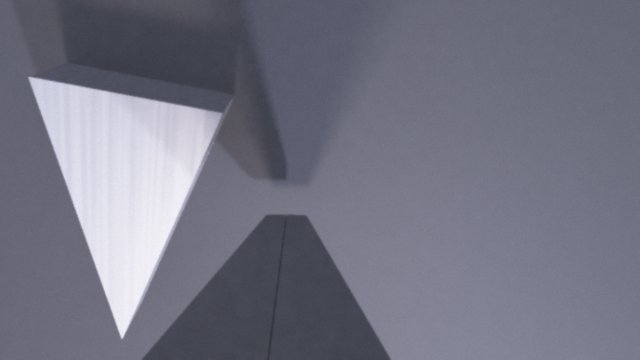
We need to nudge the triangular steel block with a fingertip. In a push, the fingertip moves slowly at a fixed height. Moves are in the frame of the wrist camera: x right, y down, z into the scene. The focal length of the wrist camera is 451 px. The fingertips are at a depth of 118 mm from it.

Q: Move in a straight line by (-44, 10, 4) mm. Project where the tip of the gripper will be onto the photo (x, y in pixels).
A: (124, 254)

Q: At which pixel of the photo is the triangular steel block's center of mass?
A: (137, 176)

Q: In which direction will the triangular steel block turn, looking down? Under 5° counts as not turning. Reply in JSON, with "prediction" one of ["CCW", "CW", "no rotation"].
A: {"prediction": "CW"}

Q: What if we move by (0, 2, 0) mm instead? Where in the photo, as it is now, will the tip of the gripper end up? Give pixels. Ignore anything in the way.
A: (286, 229)

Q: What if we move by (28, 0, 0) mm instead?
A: (394, 220)
